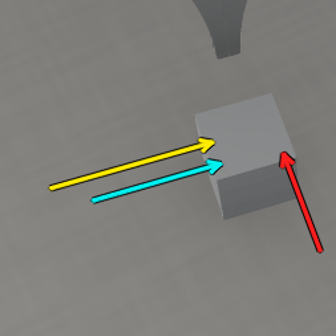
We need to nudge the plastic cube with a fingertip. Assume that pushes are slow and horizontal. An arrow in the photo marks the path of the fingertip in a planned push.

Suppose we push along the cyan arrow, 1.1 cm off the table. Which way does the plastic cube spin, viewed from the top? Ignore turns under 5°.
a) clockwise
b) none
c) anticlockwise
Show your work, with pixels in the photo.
The push goes from [93, 200] to [220, 164].
In the photo, it goes mostly right.
The center of mass is at [247, 157].
The push's line passes through the center of mass.
Pushing right, through the center of mass, slides it with almost no turn.
Answer: b
